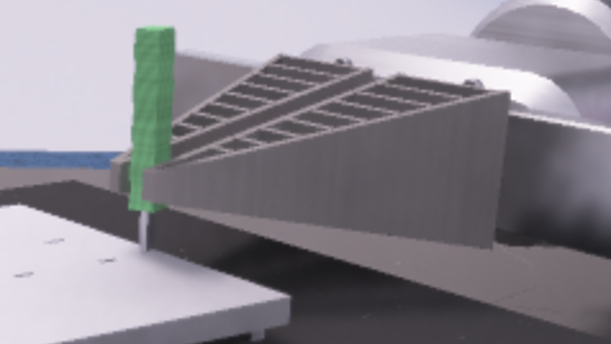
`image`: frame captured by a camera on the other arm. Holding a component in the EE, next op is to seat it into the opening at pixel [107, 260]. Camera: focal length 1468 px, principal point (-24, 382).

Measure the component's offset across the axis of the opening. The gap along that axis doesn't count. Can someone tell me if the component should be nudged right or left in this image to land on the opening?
It should be nudged left.
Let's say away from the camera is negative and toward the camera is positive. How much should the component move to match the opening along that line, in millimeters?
+7.6 mm
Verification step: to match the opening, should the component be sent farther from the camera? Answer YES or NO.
NO
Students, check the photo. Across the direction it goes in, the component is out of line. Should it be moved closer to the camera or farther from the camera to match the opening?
Closer
